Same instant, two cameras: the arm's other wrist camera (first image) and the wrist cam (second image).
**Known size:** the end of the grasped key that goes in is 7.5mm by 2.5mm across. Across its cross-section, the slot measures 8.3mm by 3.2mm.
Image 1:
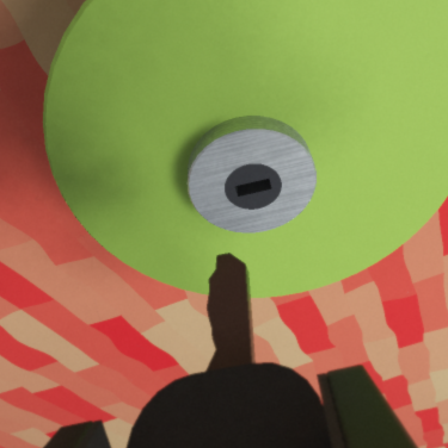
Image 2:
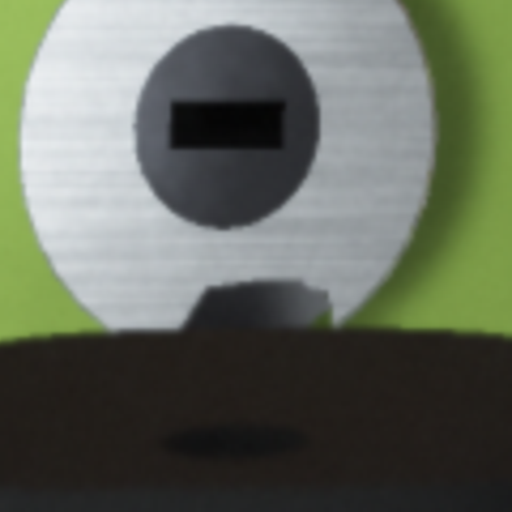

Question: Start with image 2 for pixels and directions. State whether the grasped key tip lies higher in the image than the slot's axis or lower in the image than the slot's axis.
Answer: lower
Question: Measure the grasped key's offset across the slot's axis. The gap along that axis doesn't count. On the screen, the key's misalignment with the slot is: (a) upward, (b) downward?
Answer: (b) downward
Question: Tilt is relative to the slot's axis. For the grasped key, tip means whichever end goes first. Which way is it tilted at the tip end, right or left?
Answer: left
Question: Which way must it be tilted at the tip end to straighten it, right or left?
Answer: right
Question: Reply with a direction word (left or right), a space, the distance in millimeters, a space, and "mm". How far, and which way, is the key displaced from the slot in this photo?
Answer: right 5.9 mm
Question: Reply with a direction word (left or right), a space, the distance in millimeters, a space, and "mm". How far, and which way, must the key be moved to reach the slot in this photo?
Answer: left 5.9 mm
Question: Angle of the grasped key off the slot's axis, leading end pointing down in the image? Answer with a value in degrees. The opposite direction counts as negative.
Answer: 2
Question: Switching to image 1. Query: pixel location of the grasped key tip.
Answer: (225, 258)
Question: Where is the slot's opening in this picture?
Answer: (253, 187)
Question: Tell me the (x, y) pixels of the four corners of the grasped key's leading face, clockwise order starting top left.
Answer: (216, 255), (229, 252), (233, 261), (220, 263)
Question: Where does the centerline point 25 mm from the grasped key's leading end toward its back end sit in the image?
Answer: (227, 414)
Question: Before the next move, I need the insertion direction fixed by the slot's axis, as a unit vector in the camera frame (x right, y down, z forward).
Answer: [-0.12, -0.65, 0.75]
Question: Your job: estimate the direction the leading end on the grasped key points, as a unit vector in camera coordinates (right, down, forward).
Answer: [-0.09, -0.69, 0.72]
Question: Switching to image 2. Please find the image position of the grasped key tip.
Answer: (281, 306)
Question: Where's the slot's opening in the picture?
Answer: (227, 124)
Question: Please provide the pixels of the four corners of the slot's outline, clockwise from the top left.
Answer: (170, 99), (285, 99), (283, 149), (168, 149)
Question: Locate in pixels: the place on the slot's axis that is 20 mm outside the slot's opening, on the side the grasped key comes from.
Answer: (190, 147)
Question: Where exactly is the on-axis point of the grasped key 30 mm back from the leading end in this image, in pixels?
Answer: (250, 439)
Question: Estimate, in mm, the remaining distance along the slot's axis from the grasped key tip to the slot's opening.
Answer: 26.5 mm
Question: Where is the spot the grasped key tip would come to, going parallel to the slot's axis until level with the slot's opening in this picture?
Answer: (307, 234)
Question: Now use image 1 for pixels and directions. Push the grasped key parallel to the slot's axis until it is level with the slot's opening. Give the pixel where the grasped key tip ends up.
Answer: (220, 169)
